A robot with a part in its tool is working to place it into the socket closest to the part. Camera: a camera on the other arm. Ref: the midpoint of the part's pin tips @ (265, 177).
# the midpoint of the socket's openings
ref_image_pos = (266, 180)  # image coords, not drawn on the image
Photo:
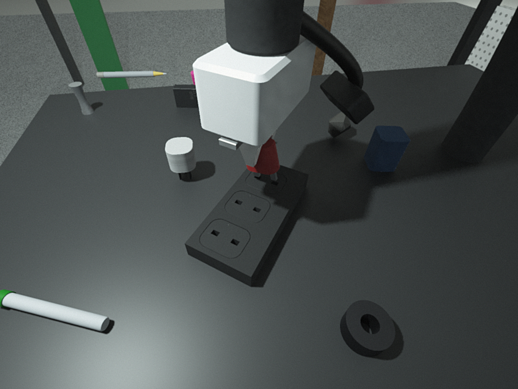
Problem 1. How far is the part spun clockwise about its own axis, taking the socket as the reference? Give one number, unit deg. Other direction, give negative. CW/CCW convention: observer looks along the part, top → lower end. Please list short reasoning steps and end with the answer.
Across its lower end, its midline runs from (255, 175) to (276, 179)
Matched to the socket, that would run from (255, 175) to (276, 179)
So it's rolled about 0°
Final answer: 0
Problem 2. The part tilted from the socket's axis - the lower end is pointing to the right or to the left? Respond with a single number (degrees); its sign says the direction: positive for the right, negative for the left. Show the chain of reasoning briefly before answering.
Lower end at (265, 177)
30 mm back along its center line: (260, 157)
If it were straight, that would be at (267, 157)
The difference has a component of 6.1 px to the left
At about 0.93 px/mm, that's 6.1 / 0.93 = 6.6 mm
Its top leans asin(6.6 / 30) = 13° that way, so its lower end points to the right
Final answer: 13
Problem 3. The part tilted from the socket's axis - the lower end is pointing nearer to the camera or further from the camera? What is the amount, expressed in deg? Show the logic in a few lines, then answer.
Lower end at (265, 177)
30 mm back along its center line: (260, 157)
If it were straight, that would be at (267, 157)
The difference has a component of 0.6 px nearer to the camera
At about 0.59 px/mm, that's 0.6 / 0.59 = 1.0 mm
Its top leans asin(1.0 / 30) = 2° that way, so its lower end points further from the camera
Final answer: further, 2°
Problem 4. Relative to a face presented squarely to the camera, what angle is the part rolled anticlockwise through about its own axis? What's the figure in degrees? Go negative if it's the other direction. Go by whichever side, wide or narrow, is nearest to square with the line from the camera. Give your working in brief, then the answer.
Across its lower end, its midline runs from (255, 175) to (276, 179)
Square to the camera, that would run from (253, 180) to (277, 174)
So it's rolled about 35° clockwise
Final answer: -35
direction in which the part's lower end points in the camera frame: [0.21, 0.67, 0.72]
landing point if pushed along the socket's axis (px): (265, 179)
